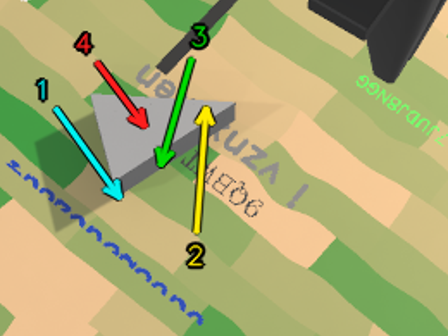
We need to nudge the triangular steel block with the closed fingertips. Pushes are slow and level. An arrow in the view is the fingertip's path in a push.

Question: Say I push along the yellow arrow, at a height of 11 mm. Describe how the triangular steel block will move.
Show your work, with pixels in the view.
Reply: The push goes from [196, 231] to [206, 109].
In the view, it goes mostly up.
The center of mass is at [147, 134].
The push's line passes right of the center of mass.
Pushing up, right of the center of mass, turns it counterclockwise.
Answer: It slides, and turns counterclockwise by about 20° (seen from above).
